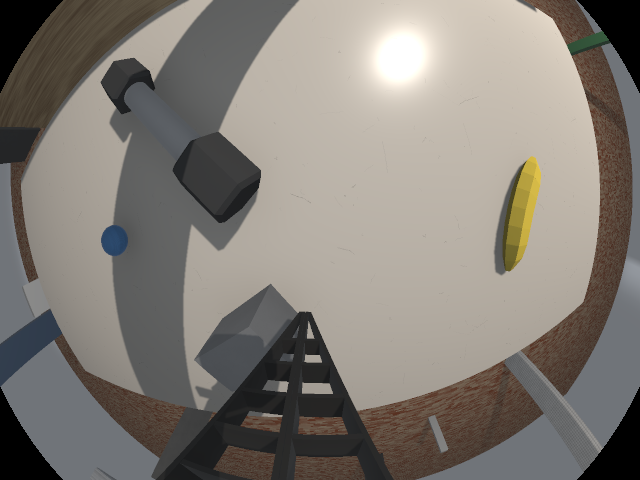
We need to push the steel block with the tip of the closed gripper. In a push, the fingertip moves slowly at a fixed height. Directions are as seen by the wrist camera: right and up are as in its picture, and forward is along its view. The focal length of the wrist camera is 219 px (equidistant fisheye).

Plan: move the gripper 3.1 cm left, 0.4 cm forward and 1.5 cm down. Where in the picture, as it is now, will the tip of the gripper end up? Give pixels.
(257, 332)

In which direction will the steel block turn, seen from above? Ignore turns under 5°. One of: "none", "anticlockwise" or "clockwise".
anticlockwise
